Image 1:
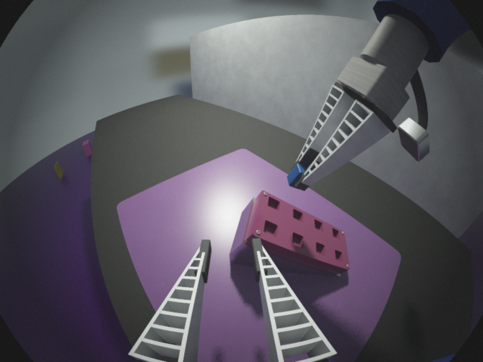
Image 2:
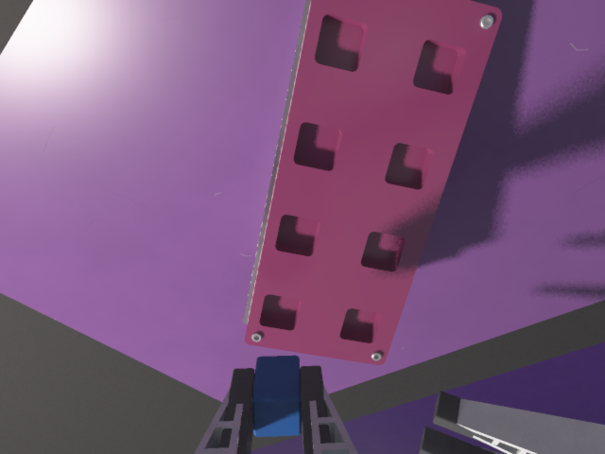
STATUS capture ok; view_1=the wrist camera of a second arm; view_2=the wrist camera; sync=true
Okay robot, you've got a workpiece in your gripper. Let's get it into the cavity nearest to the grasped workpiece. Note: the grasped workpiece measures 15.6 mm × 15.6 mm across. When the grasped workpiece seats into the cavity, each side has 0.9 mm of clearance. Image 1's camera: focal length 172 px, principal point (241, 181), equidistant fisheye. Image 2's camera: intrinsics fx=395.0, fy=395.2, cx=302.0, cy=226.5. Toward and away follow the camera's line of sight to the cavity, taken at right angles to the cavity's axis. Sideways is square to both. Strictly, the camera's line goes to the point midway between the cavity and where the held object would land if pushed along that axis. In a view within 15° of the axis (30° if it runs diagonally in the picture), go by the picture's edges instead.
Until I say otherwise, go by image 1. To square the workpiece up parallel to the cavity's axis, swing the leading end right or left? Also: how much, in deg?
0 degrees
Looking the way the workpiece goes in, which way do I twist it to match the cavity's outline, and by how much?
Clockwise, 13°
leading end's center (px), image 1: (292, 183)
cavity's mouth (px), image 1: (274, 203)
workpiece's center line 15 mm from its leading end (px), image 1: (300, 174)
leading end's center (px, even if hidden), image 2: (278, 371)
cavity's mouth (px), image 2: (280, 312)
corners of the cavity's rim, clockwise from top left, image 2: (265, 293), (302, 299), (294, 331), (258, 325)
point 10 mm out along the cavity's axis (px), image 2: (279, 324)
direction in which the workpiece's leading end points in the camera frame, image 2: [-0.04, -0.34, 0.94]
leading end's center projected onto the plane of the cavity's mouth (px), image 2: (280, 312)
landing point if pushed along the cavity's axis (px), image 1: (274, 203)
